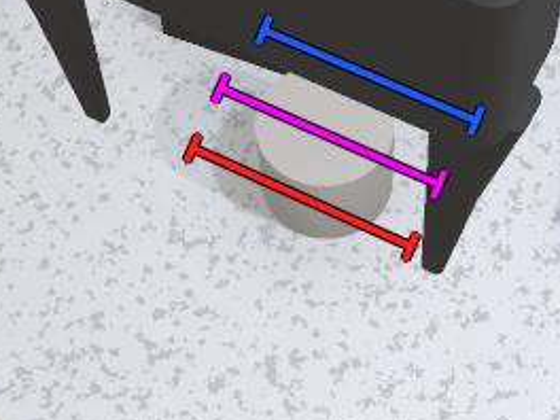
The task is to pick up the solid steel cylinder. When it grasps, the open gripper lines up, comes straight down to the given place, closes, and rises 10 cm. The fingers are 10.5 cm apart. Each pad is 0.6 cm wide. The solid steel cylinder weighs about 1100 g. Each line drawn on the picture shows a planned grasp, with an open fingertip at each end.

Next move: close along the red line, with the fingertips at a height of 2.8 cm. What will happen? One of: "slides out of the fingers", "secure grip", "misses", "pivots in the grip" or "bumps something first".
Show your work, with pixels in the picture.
Open fingertips: (192, 148) and (410, 246)
Way in: clear.
The fingers overlap it by 2.3 cm from their tips.
They meet a corner or a slope.
That's too steep for friction to hold.
Answer: slides out of the fingers
